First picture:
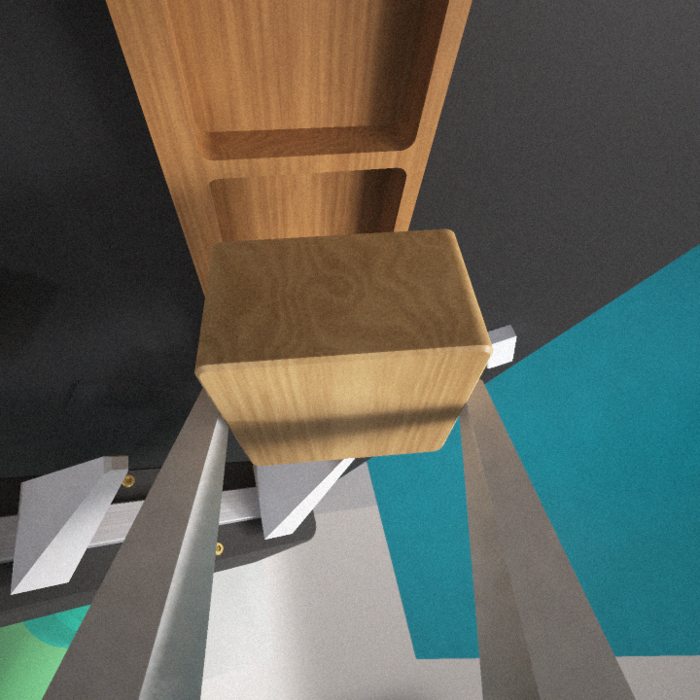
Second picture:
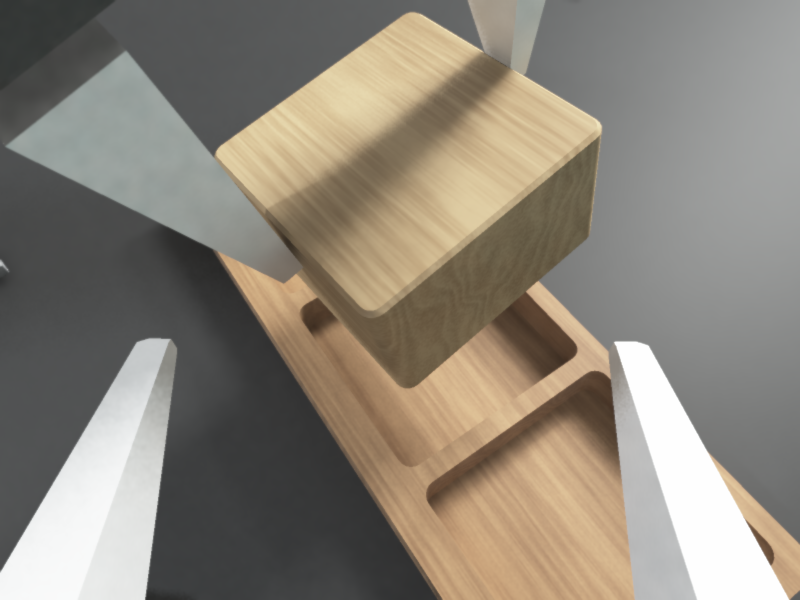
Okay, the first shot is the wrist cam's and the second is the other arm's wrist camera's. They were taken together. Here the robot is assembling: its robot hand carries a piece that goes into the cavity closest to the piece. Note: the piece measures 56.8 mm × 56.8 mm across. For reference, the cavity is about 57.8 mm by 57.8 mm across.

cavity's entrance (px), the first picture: (310, 248)
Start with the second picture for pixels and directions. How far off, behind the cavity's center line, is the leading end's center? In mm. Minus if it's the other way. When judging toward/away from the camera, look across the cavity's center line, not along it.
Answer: 7.1
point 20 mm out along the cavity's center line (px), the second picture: (433, 291)
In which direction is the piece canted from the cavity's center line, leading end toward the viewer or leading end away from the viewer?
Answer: away
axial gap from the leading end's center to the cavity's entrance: 32.4 mm
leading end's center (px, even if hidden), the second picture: (422, 238)
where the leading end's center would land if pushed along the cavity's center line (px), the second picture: (425, 308)
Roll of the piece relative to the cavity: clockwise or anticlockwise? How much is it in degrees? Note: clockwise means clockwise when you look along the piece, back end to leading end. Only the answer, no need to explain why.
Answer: anticlockwise, 5 degrees
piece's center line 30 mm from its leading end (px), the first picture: (346, 405)
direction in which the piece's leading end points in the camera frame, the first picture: [-0.09, -0.83, 0.55]
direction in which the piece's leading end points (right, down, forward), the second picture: [0.20, 0.49, 0.85]
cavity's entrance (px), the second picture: (434, 330)
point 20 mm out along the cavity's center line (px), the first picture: (321, 294)
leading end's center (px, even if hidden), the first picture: (337, 310)
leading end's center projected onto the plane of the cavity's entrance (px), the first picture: (316, 231)
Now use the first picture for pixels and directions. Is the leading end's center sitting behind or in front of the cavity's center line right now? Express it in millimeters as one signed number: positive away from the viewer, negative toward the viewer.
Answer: -6.7
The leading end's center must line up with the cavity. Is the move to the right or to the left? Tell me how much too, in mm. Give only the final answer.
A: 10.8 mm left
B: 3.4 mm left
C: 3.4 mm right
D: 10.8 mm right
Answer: B
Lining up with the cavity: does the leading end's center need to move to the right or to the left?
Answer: left
